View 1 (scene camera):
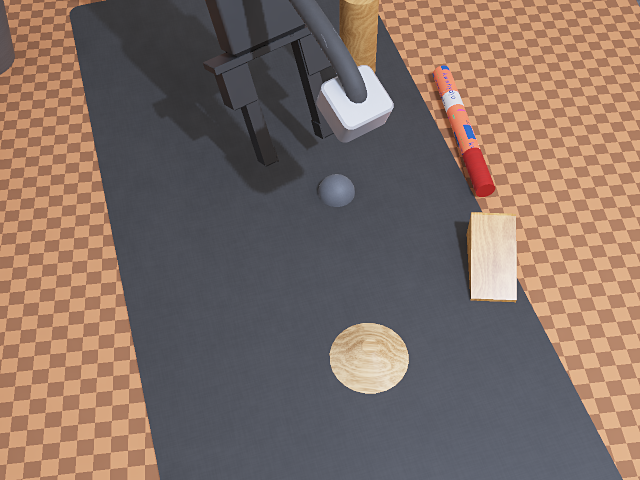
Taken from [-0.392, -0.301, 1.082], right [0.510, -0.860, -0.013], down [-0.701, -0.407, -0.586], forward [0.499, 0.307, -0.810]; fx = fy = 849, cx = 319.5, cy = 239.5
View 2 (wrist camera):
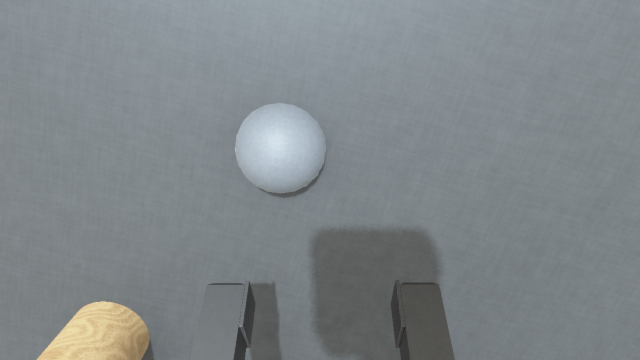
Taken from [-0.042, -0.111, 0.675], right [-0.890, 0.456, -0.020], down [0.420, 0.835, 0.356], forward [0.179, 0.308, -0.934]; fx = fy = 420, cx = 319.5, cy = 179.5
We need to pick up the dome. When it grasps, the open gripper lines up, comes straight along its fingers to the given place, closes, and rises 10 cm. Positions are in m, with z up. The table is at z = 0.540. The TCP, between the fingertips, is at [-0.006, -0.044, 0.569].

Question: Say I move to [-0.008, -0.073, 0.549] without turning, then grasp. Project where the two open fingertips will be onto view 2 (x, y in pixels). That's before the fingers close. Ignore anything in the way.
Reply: [222, 184] and [351, 183]

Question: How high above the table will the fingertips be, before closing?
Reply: 0.009 m

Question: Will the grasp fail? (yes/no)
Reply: yes

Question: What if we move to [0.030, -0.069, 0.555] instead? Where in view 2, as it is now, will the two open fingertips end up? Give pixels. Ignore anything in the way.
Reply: [125, 249] and [252, 248]
